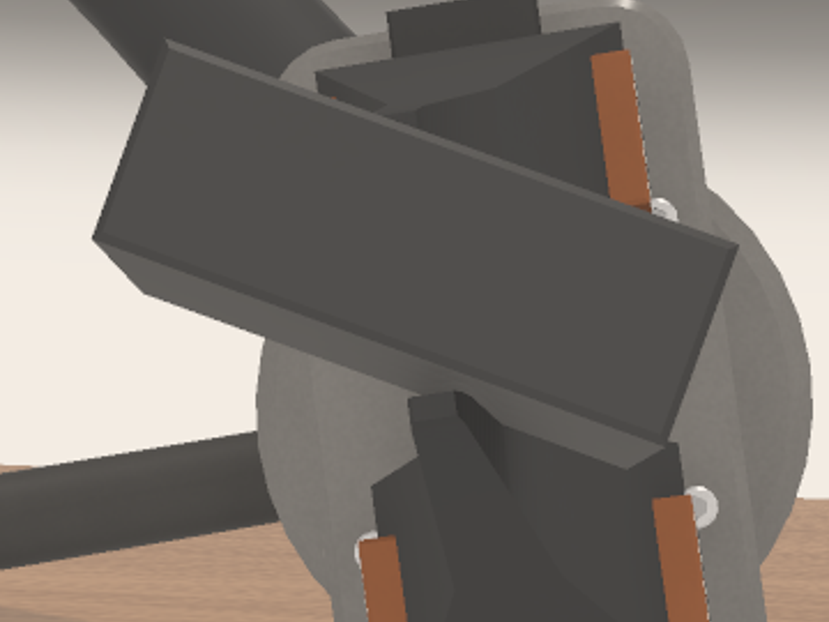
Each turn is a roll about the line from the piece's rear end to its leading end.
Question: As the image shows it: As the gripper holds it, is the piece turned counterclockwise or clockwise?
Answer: Clockwise
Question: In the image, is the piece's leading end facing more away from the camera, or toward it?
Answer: Toward
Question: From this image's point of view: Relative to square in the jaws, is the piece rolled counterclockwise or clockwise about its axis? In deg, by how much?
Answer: Clockwise, 27.9 deg
